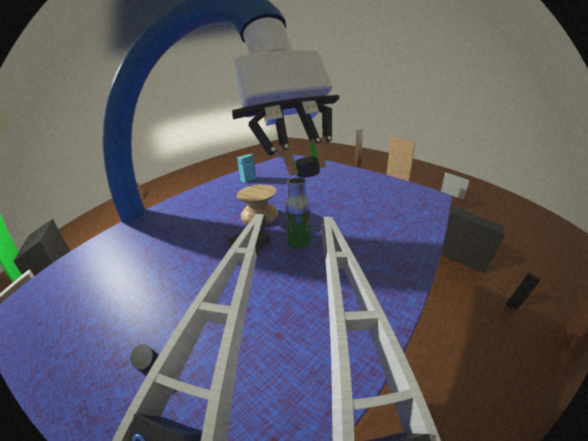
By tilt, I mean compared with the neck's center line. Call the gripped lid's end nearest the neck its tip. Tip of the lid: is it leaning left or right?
Right.

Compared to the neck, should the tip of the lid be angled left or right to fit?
Left.

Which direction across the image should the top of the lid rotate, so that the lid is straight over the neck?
Right

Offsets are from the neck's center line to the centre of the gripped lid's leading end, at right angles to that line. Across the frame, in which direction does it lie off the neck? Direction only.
right

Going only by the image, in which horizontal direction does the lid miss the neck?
Rightward

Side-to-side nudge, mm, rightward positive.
-14.1 mm

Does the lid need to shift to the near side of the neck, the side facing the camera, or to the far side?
near

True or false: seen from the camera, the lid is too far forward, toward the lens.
False

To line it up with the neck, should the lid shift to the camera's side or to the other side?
the camera's side
